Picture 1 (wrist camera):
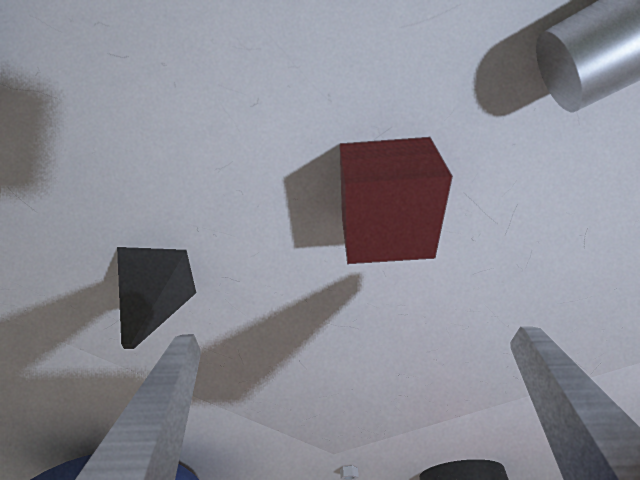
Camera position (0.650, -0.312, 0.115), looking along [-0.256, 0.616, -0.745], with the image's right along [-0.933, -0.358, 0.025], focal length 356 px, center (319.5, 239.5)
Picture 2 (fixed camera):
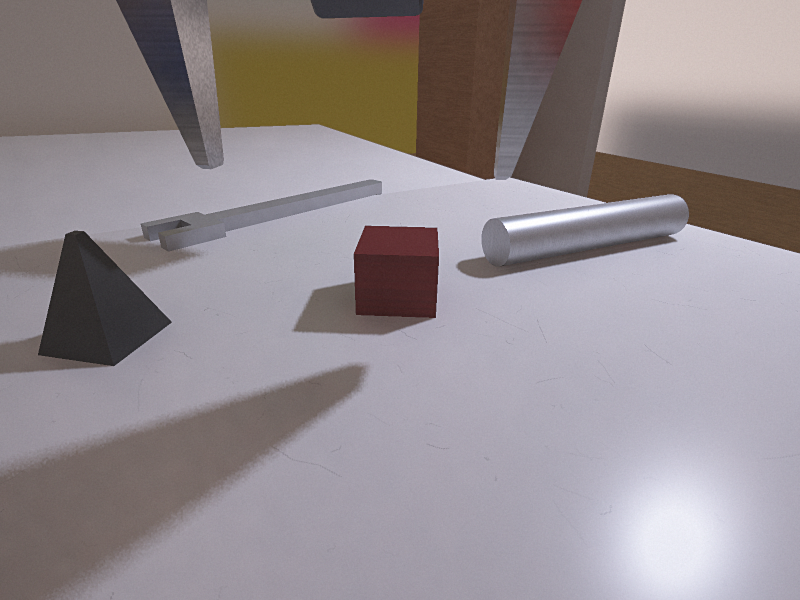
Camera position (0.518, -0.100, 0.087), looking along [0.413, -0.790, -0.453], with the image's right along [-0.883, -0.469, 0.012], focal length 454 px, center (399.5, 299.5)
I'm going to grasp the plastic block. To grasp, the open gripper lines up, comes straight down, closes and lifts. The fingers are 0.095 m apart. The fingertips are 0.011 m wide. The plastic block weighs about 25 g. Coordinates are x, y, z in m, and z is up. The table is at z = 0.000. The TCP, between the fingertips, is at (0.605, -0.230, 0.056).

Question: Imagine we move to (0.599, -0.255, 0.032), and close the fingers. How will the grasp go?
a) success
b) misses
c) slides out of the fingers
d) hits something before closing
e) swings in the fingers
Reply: b
